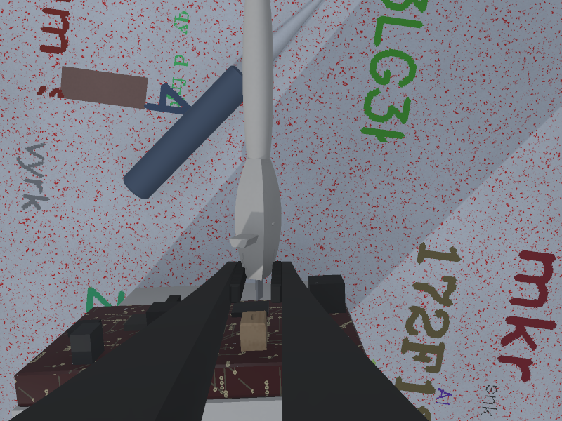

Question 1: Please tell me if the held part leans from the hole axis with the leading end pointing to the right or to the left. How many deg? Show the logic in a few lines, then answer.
Leading end at (259, 298)
50 mm back along its center line: (258, 101)
If it were straight, that would be at (249, 101)
The difference has a component of 8.6 px to the right
At about 4.08 px/mm, that's 8.6 / 4.08 = 2.1 mm
Its rear end leans asin(2.1 / 50) = 2° that way, so its leading end points to the left
=> 2 degrees left
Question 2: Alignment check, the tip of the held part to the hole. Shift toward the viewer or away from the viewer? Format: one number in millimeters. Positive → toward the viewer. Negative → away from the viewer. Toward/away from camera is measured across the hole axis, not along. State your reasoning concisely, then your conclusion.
Leading end at (259, 298), hole at (253, 316)
Gap along the axis ≈ 3.4 mm
Pushed straight in, it lands at (260, 310)
Its miss has a component of 5.6 px away from the viewer
Scale that way ≈ 1.35 px/mm
Offset = 5.6 / 1.35 = 4.1 mm
=> +4.1
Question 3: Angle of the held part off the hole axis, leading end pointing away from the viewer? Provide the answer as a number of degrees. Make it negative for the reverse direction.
0
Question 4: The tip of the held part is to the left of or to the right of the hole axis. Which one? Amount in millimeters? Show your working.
Leading end at (259, 298), hole at (253, 316)
Gap along the axis ≈ 3.4 mm
Pushed straight in, it lands at (260, 310)
Its miss has a component of 6.9 px to the right
Scale that way ≈ 3.92 px/mm
Offset = 6.9 / 3.92 = 1.8 mm
=> 1.8 mm right
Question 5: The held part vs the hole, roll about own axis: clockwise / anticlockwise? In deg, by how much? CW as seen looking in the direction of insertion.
Hard to tell from this view: somewhere between 26 degrees clockwise and 5 degrees anticlockwise. I'd look again from closer, or from another side.
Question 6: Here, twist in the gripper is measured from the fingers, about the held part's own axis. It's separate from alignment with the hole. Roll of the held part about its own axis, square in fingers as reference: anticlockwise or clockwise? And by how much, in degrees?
Hard to tell from this view: somewhere between 45 degrees clockwise and 14 degrees clockwise. I'd look again from closer, or from another side.
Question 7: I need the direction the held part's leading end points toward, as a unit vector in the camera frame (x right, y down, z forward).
[0.00, 0.99, 0.14]
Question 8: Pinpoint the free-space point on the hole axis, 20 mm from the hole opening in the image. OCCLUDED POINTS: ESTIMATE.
(249, 238)
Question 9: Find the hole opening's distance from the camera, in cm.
12.4 cm
